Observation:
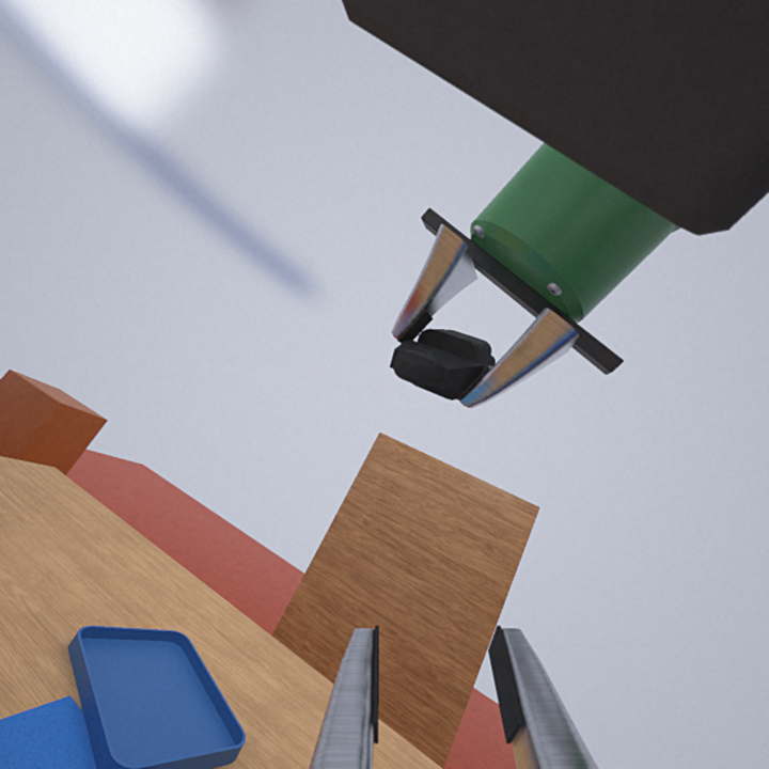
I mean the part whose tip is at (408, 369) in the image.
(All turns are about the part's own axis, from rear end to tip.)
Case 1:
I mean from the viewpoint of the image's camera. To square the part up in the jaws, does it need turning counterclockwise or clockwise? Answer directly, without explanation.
Clockwise
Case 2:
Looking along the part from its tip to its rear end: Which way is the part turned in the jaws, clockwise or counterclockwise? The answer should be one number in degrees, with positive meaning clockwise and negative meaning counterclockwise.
-22.9
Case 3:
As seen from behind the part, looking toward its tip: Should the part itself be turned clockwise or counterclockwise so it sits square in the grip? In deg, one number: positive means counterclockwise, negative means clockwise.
22.9
